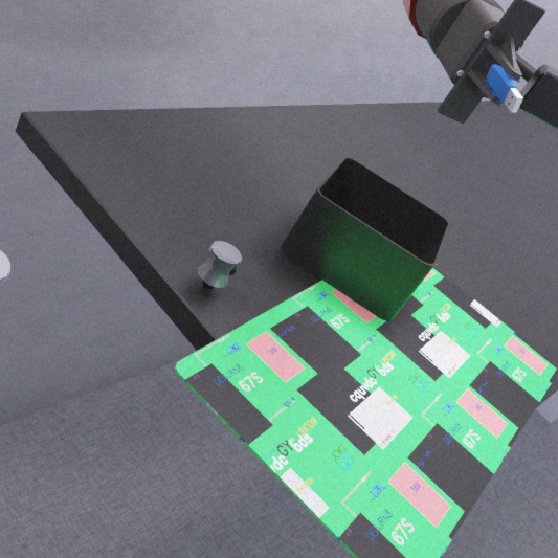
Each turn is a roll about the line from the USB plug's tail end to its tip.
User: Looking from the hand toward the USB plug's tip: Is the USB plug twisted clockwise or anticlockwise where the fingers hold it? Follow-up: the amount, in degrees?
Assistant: 19° clockwise

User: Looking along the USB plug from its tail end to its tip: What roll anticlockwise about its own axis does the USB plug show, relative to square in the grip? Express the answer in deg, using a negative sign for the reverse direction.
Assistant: -19

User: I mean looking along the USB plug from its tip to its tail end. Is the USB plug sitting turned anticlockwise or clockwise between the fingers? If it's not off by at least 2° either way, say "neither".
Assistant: anticlockwise
